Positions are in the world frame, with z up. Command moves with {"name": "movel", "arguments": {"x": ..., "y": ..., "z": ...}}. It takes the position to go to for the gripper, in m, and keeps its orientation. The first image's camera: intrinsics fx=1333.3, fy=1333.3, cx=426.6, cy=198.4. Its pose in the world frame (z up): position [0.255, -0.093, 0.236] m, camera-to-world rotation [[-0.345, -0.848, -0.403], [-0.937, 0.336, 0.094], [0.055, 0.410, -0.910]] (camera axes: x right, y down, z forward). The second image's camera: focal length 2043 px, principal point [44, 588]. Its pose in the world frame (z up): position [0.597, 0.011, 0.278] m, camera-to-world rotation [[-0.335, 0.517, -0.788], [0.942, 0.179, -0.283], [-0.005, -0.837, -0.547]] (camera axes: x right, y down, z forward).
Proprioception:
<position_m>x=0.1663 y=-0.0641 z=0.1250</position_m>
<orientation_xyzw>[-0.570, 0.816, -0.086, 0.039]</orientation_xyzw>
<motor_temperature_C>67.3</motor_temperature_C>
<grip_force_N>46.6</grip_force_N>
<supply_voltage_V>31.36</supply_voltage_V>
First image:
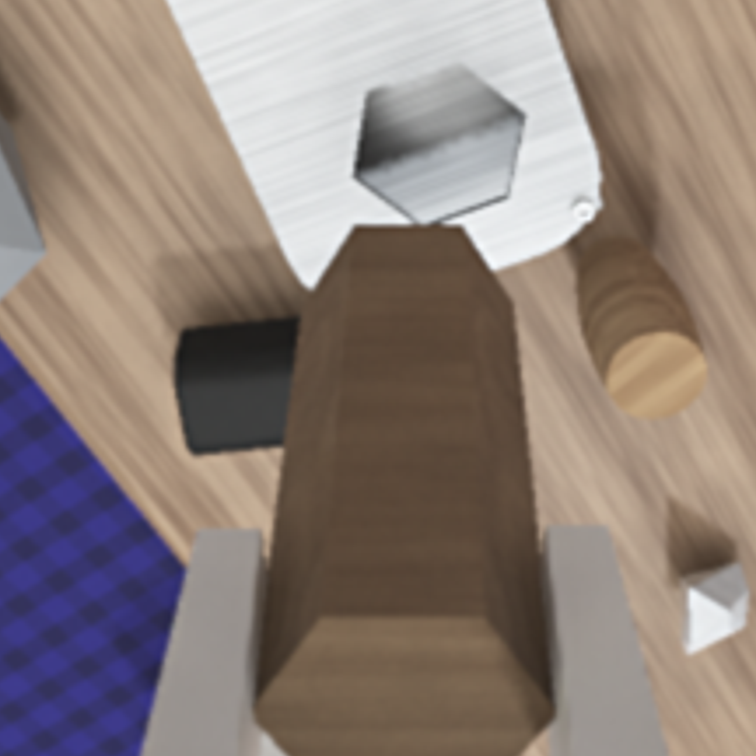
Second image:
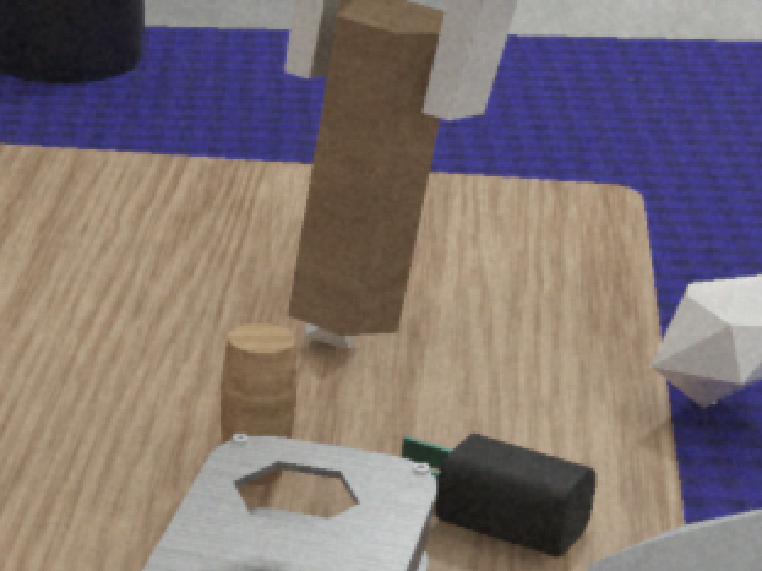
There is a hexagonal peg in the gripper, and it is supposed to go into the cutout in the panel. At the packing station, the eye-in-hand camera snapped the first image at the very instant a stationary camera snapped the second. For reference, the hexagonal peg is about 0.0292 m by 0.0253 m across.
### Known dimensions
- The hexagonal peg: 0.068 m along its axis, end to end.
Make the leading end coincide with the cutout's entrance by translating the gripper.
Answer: {"name": "movel", "arguments": {"x": 0.1668, "y": -0.0721, "z": 0.0755}}
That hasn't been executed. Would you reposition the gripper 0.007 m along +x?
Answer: {"name": "movel", "arguments": {"x": 0.1733, "y": -0.0641, "z": 0.1250}}
